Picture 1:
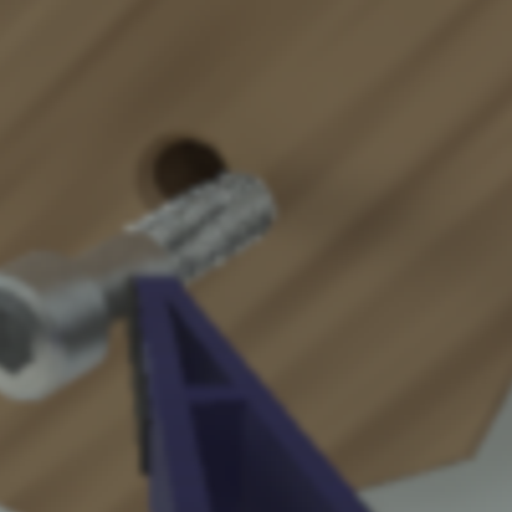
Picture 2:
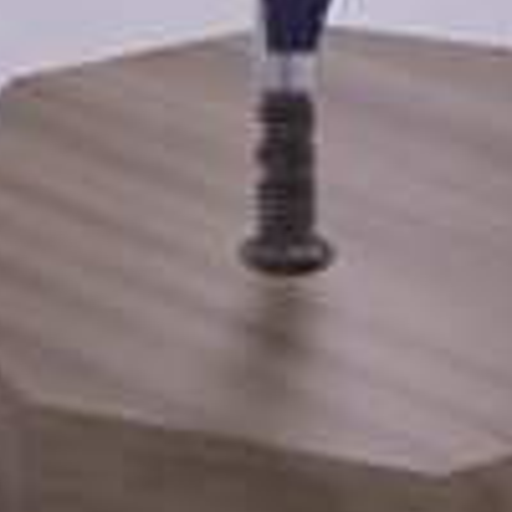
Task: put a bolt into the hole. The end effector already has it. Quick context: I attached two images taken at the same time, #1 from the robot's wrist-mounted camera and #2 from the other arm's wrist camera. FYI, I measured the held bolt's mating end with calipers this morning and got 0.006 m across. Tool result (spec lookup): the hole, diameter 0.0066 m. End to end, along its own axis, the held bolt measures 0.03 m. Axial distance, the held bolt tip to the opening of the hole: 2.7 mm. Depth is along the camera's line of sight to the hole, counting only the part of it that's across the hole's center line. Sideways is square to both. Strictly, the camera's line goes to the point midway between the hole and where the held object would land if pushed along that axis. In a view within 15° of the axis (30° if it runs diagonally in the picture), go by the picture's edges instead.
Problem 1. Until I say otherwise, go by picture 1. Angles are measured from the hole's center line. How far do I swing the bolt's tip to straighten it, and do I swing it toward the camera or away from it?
9°, away from the camera

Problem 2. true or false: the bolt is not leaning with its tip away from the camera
true

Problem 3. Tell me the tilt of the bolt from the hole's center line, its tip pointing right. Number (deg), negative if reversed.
20

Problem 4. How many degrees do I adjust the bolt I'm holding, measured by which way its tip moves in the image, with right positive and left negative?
-20°
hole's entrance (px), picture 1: (188, 181)
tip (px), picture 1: (245, 205)
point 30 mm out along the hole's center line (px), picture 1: (92, 341)
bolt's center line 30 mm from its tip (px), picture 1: (6, 340)
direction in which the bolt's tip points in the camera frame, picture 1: [0.62, -0.16, 0.76]
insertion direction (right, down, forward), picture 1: [0.29, -0.19, 0.94]
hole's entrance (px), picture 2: (286, 253)
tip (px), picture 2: (286, 255)
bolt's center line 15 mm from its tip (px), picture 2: (286, 84)
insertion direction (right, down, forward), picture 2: [-0.01, 0.81, 0.59]
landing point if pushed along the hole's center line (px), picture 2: (285, 281)
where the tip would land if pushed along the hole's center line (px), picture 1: (251, 192)
